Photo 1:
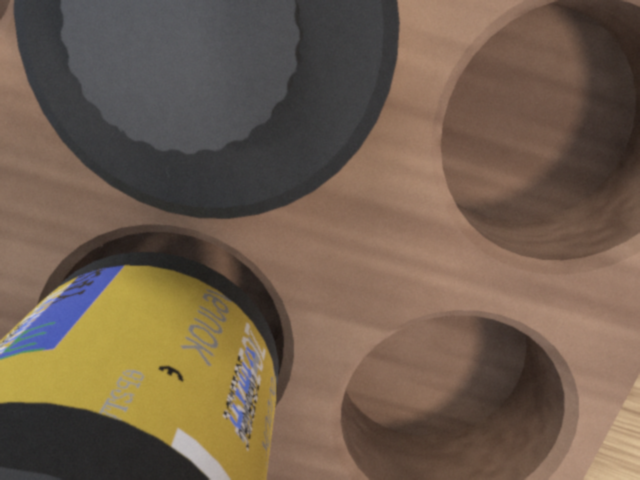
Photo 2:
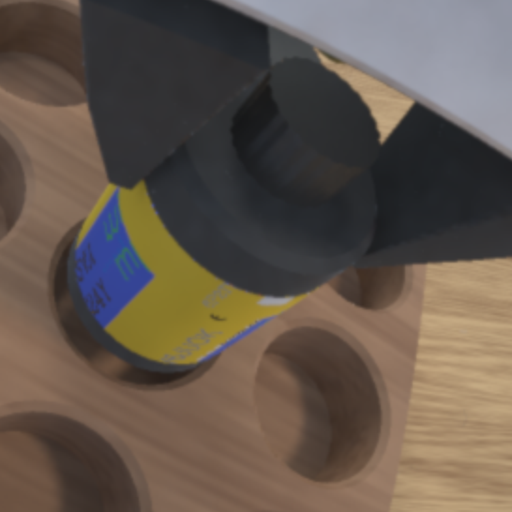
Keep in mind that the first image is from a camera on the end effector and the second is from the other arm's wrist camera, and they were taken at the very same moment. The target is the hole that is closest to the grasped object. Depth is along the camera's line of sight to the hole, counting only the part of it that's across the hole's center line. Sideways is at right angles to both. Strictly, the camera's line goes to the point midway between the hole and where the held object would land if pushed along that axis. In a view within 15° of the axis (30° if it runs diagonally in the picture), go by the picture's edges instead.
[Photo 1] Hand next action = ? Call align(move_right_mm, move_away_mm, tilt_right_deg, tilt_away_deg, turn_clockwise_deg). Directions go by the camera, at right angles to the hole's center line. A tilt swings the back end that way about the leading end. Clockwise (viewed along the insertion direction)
align(-0.1, 0.1, 0, 0, 0)
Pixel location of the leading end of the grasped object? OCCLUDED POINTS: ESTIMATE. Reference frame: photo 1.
[158, 361]
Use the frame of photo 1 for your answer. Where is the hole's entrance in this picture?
[164, 347]
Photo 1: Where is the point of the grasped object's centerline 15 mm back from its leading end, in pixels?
[134, 410]
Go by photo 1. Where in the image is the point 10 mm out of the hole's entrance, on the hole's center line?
[150, 376]
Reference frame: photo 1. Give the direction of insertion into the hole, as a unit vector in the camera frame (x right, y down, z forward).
[0.00, -0.32, 0.95]
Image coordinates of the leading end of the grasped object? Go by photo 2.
[152, 286]
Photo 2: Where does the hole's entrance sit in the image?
[144, 294]
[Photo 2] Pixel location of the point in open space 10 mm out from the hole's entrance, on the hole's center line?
[160, 277]
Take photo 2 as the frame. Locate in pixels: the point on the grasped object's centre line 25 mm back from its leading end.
[201, 237]
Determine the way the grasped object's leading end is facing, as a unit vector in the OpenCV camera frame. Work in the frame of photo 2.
[-0.38, 0.42, 0.83]
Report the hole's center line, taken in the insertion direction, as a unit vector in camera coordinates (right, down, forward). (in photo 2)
[-0.38, 0.42, 0.83]
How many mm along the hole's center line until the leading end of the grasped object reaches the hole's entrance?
4.8 mm
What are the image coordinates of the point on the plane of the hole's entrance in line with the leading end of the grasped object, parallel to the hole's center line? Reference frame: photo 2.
[144, 294]
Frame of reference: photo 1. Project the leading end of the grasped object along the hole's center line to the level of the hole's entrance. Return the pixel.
[165, 347]
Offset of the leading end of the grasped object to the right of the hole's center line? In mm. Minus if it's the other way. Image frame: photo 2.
0.1
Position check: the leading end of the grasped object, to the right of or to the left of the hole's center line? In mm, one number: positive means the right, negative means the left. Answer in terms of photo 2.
0.1
